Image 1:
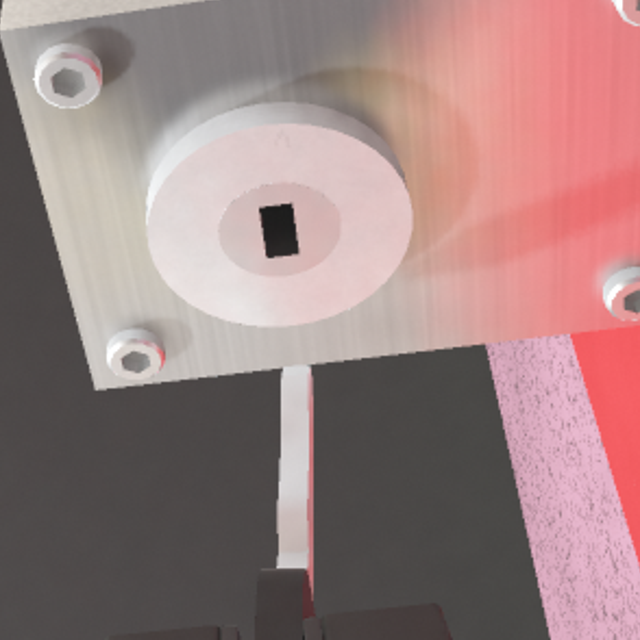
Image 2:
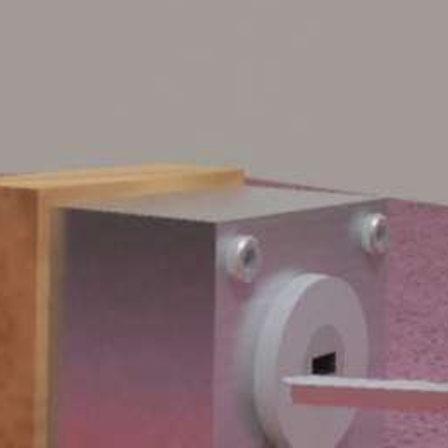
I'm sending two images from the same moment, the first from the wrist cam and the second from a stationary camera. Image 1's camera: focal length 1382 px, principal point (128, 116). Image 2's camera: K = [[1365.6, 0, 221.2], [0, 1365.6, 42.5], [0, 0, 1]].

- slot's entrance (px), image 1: (279, 230)
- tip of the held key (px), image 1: (298, 372)
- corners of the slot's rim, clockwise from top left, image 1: (258, 207), (292, 202), (299, 254), (266, 258)
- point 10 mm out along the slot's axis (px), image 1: (288, 300)
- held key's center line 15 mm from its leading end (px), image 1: (296, 489)
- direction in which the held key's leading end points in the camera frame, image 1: [0.11, -0.59, 0.80]
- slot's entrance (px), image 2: (323, 365)
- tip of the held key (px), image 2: (285, 388)
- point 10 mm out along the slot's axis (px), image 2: (383, 375)
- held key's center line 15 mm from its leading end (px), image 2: (381, 393)
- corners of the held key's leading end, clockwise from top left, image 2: (280, 379), (287, 377), (289, 397), (282, 399)
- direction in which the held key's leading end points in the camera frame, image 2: [-0.81, 0.10, 0.58]
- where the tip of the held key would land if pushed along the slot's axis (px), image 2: (262, 384)
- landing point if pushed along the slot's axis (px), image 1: (294, 346)

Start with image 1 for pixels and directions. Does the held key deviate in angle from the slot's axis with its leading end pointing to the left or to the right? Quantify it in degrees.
right, 6 degrees

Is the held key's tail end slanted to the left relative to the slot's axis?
yes

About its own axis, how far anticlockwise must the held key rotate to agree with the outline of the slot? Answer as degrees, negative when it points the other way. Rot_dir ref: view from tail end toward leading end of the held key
0

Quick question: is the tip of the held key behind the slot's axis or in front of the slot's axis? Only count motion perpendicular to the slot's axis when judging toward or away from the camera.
behind

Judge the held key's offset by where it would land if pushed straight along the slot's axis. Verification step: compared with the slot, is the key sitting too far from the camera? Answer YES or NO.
YES

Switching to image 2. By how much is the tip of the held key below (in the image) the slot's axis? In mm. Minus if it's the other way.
4.0

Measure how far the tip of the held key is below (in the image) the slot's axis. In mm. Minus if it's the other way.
4.0
